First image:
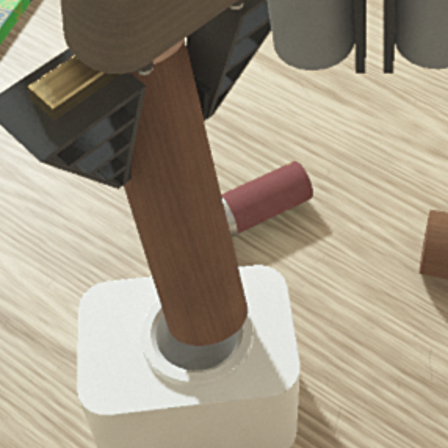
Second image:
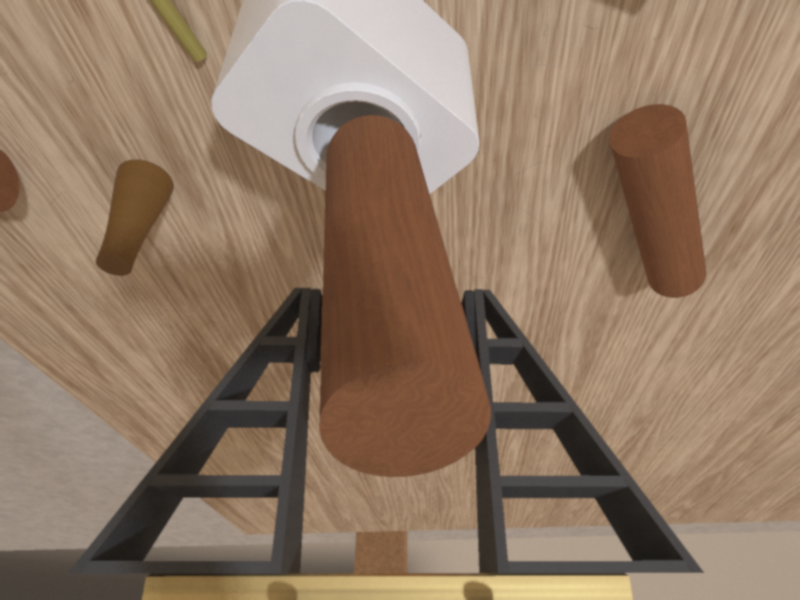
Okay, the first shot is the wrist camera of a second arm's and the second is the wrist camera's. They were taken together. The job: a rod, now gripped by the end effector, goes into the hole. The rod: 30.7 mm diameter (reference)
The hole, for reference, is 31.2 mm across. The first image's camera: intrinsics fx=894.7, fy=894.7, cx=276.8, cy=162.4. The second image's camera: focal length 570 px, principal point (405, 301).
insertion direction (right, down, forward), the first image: [-0.01, 0.64, 0.77]
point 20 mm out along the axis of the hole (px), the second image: (355, 185)
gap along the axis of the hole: 6.5 mm
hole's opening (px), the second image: (358, 144)
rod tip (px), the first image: (207, 315)
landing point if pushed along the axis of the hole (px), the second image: (372, 147)
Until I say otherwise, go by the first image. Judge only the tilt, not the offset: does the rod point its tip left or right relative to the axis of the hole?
right
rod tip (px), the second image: (372, 160)
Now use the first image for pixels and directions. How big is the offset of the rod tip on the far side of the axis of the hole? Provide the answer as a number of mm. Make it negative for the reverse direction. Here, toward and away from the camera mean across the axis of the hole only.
2.2
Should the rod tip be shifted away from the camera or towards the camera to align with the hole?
towards
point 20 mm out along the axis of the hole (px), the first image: (193, 302)
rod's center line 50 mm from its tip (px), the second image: (382, 238)
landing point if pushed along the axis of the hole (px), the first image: (208, 323)
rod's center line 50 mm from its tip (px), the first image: (178, 210)
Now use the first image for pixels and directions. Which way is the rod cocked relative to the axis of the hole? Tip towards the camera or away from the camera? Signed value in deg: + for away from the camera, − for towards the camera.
-16
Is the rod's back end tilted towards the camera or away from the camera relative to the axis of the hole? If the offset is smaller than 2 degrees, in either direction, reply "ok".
away
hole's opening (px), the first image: (196, 330)
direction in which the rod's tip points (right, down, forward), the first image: [0.15, 0.81, 0.57]
